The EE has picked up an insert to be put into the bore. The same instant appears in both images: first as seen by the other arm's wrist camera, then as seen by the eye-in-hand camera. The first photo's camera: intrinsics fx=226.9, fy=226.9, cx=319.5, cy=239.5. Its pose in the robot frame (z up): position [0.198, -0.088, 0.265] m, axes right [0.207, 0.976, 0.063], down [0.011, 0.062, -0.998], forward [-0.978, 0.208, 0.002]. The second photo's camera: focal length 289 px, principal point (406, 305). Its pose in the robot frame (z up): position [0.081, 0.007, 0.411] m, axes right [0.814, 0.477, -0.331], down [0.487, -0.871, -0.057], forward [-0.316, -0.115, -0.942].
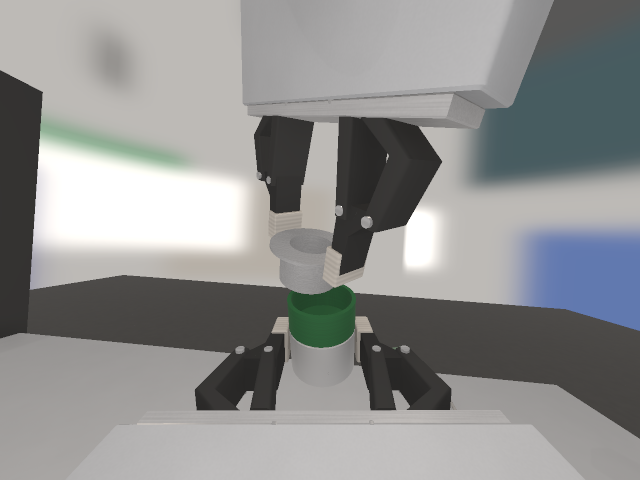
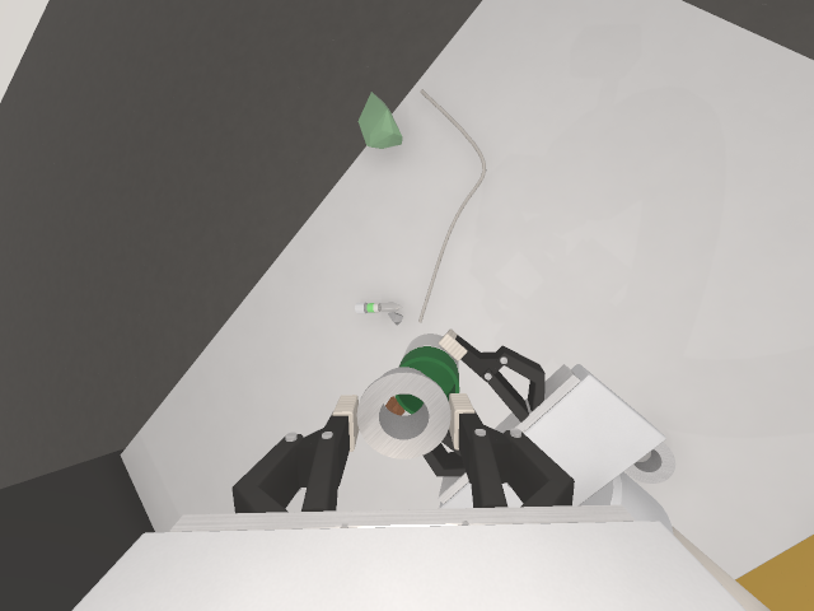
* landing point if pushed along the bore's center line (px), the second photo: (406, 388)
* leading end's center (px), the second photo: (403, 395)
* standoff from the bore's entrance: 10 mm

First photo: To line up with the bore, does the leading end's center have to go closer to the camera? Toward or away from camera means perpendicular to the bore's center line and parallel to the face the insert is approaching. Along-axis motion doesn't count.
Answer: yes

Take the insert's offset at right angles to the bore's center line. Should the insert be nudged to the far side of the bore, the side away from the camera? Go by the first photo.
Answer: No

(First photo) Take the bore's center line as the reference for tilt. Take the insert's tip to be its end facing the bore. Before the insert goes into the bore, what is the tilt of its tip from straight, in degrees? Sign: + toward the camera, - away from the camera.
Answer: -7°

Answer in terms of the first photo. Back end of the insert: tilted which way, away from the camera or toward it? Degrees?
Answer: Toward the camera, 7°
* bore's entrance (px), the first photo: (321, 296)
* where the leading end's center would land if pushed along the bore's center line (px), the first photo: (308, 289)
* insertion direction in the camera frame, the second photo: [0.16, -0.21, 0.97]
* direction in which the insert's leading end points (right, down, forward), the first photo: [-0.11, 0.91, 0.40]
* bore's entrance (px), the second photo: (425, 388)
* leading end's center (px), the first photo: (308, 276)
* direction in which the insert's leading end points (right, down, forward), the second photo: [-0.02, -0.17, 0.98]
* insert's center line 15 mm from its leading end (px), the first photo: (310, 256)

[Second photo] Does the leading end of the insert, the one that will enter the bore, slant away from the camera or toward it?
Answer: away

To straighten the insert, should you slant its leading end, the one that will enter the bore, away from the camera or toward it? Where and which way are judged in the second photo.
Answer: toward

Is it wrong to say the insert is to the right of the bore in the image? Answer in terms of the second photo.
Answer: Yes
